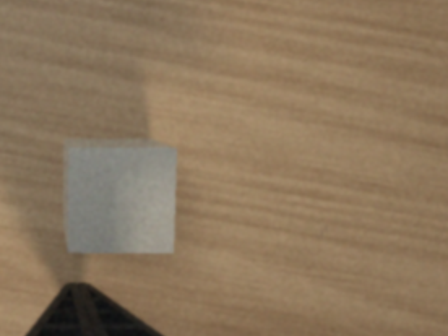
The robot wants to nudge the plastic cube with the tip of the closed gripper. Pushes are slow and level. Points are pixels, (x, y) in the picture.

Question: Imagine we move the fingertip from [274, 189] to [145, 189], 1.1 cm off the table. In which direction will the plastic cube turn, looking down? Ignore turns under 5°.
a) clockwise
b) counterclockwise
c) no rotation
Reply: c

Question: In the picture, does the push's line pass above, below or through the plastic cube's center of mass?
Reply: Through it

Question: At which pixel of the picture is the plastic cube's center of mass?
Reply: [113, 190]

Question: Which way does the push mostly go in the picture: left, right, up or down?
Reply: left
